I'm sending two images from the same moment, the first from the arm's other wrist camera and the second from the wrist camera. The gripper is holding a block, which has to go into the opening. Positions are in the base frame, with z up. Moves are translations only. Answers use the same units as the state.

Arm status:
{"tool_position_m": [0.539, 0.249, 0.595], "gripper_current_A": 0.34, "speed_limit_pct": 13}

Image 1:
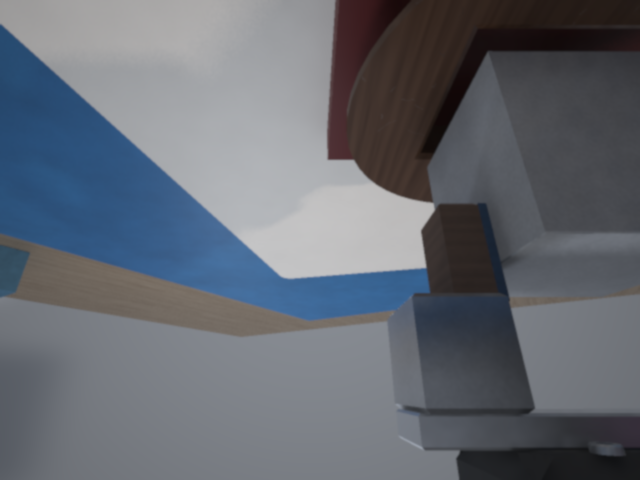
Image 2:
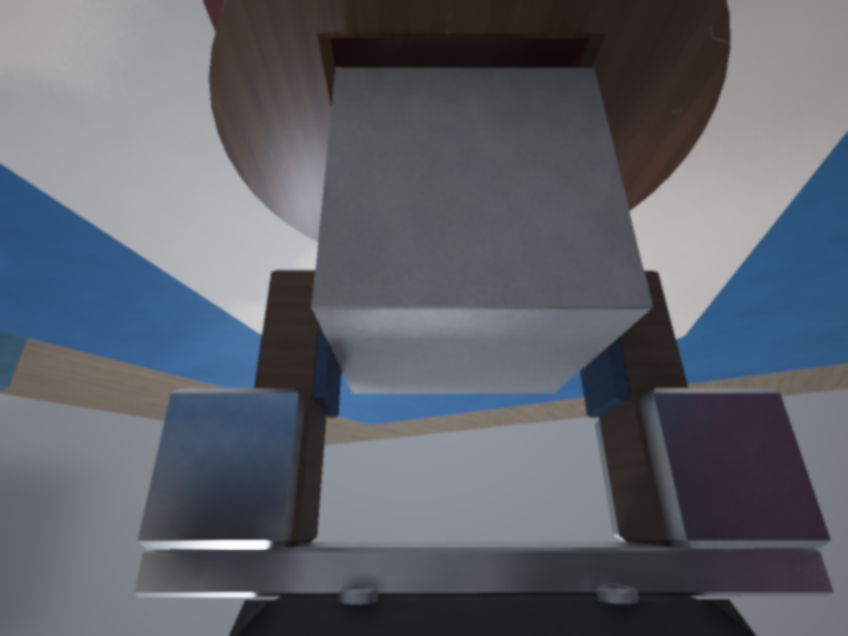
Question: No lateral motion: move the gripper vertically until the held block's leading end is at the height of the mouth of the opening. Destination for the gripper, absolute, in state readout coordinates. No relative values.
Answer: [0.539, 0.249, 0.590]
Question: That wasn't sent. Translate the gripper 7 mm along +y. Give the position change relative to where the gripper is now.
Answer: [0.000, 0.007, 0.000]
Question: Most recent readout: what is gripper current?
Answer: 0.34 A
